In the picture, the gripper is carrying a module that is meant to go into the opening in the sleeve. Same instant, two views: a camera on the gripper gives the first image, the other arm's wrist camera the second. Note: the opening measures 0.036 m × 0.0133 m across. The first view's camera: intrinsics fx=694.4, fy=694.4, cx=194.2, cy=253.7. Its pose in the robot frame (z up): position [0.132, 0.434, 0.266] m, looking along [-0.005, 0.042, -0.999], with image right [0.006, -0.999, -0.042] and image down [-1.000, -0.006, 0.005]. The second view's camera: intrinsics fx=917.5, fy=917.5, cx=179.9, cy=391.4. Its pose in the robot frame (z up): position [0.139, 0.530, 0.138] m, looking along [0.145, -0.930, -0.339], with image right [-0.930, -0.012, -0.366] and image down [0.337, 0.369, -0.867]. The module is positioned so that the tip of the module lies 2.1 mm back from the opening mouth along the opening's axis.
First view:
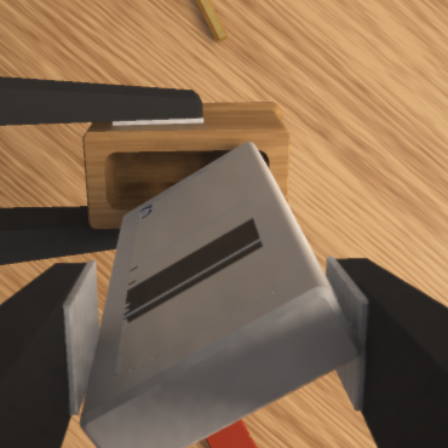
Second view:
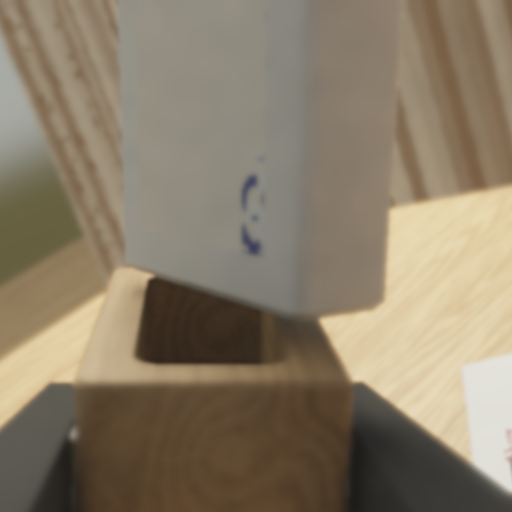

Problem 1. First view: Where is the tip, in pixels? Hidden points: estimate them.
(196, 197)

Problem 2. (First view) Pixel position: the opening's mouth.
(187, 180)

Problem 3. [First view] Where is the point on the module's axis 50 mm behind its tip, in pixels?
(207, 291)

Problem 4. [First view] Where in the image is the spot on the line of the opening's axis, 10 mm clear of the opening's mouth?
(186, 193)

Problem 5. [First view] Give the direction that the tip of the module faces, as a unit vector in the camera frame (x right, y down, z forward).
[-0.03, -0.36, 0.93]

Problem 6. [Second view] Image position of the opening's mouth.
(207, 311)

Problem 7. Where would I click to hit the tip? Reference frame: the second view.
(239, 286)

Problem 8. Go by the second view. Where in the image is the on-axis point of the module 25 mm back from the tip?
(242, 21)

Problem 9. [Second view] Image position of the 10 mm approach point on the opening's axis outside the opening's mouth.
(207, 210)

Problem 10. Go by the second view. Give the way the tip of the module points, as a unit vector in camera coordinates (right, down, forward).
[0.01, 0.95, 0.30]

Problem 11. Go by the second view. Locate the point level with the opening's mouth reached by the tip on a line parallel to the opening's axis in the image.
(239, 306)

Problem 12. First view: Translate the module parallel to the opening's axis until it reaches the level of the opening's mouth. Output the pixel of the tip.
(196, 195)

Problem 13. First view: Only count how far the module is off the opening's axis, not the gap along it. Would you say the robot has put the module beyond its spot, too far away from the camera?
Yes

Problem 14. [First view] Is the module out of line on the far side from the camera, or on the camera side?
On the far side from the camera, 3.3 mm.

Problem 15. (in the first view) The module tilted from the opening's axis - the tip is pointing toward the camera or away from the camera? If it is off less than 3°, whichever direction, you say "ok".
ok

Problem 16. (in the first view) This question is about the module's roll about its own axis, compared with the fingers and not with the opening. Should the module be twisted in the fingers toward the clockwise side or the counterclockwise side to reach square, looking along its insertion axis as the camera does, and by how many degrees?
the clockwise side, 30 degrees

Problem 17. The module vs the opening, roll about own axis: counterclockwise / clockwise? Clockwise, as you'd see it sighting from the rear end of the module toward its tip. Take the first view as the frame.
counterclockwise
